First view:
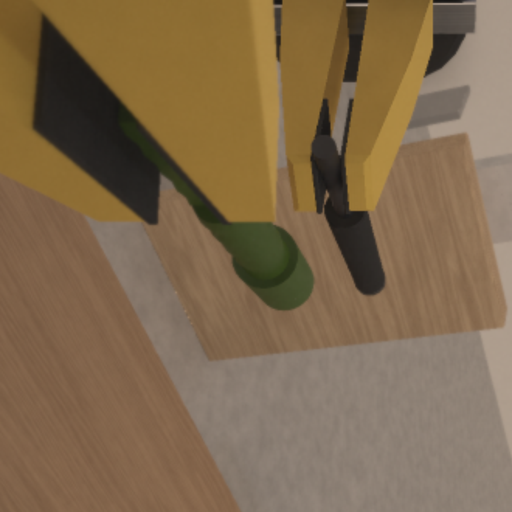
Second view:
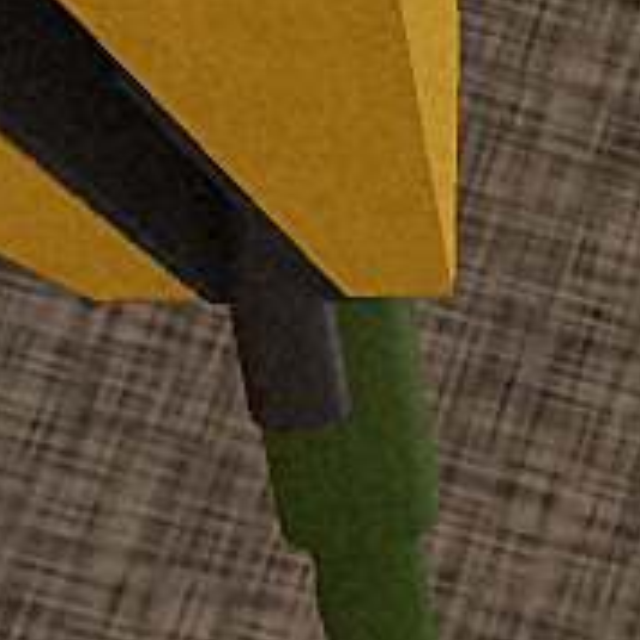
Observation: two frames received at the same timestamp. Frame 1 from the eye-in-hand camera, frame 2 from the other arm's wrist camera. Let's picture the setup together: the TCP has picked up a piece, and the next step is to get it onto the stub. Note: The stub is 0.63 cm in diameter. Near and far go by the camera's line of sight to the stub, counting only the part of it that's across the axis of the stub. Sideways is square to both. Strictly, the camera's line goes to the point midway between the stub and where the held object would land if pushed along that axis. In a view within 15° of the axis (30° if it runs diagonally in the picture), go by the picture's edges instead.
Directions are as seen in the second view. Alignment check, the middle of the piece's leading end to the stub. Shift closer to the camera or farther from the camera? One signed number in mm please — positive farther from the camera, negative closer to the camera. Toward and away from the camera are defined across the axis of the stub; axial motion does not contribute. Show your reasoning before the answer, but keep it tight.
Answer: The second view: leading end at x=320, y=267, stub at x=301, y=411
The first view: leading end at x=285, y=282, stub at x=323, y=146
Let g be the gap along the axis, d the offset away from the second view's camera, and s the offset to the right in the second view
s ≈ 3.0 mm
In the second view it looks -11.3 mm out along the axis: 0.92 g - 0.39 d + 0.01 s = -11.3
In the first view it looks -19.2 mm across the axis (right is positive): -0.6 d + 0.8 s = -19.2
Solving: g = 2.9 mm, d = 36.0 mm
=> -36.0
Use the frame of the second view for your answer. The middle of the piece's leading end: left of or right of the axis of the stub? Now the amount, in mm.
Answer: 3.0 mm right
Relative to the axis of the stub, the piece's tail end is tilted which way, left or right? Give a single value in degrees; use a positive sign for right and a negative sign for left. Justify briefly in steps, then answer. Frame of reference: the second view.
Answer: Leading end at x=320, y=267
30 mm back along its center line: x=373, y=588
If it were straight, that would be at x=373, y=585
The difference has a component of 0.7 px left
At about 11.44 px/mm, that's 0.7 / 11.44 = 0.1 mm
Its tail end leans asin(0.1 / 30) = 0° that way
=> 0
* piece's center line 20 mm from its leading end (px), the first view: x=267, y=259
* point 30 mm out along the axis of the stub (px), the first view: x=303, y=89
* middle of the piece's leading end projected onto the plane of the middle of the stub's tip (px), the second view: x=314, y=232
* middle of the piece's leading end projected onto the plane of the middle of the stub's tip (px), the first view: x=287, y=285
